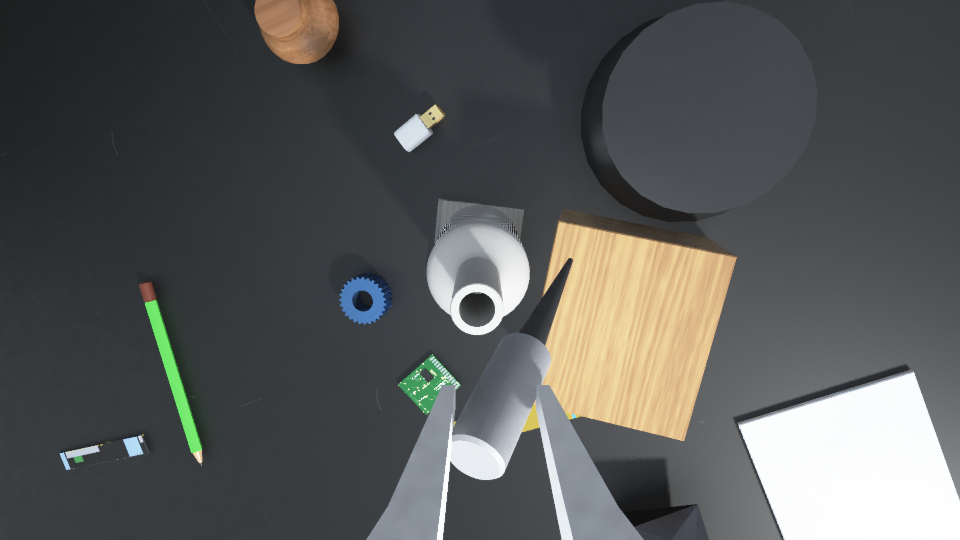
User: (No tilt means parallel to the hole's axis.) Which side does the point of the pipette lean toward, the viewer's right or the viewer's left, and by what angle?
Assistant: The viewer's right, 22°
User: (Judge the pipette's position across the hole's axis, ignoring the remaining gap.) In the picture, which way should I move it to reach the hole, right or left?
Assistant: left
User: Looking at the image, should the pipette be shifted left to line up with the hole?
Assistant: Yes
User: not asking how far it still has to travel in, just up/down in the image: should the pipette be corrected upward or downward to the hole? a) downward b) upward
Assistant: a
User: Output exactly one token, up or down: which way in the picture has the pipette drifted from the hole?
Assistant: up
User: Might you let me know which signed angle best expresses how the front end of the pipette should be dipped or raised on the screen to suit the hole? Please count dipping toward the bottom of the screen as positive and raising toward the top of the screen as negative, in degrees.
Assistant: +23°
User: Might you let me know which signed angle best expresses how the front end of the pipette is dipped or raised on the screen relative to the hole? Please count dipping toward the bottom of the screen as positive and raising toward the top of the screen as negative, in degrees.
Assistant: -23°
